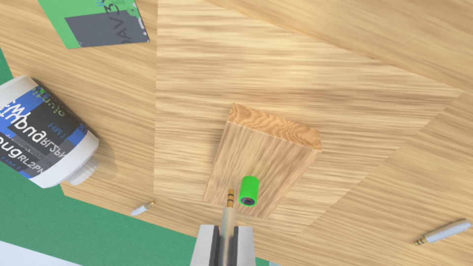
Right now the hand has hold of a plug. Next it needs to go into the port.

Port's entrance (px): (247, 201)
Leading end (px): (231, 189)
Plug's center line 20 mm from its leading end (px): (228, 221)
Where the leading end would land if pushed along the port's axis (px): (231, 189)
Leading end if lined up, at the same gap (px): (247, 201)
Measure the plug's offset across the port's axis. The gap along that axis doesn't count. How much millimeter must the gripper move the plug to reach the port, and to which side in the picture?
10.8 mm to the right
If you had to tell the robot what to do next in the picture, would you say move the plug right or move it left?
I'd say move it right.
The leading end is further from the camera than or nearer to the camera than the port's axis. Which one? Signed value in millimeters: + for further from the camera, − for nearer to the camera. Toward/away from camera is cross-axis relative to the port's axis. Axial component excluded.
-8.9
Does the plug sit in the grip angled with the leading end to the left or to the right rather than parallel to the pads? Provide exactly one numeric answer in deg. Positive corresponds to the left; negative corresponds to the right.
0
